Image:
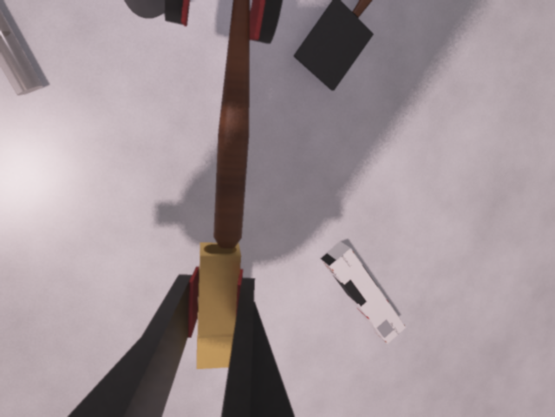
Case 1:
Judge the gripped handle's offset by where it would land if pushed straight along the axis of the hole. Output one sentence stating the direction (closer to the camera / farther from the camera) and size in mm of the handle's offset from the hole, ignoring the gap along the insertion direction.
The handle is 2 mm farther from the camera.
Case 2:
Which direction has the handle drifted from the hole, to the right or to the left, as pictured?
It has drifted to the right.
